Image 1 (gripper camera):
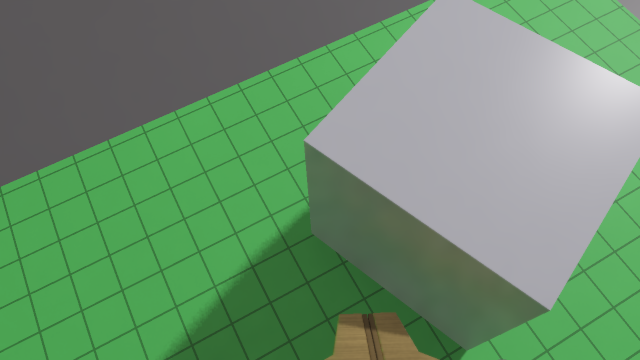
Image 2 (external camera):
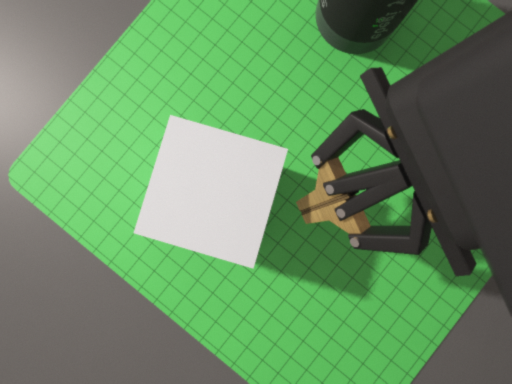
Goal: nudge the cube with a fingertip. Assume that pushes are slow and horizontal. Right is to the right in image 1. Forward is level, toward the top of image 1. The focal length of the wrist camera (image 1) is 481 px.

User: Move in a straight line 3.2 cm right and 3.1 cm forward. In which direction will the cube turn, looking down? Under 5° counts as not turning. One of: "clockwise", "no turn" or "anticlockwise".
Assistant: anticlockwise

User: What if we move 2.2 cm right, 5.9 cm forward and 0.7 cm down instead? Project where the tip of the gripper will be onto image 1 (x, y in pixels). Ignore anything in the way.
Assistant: (431, 130)
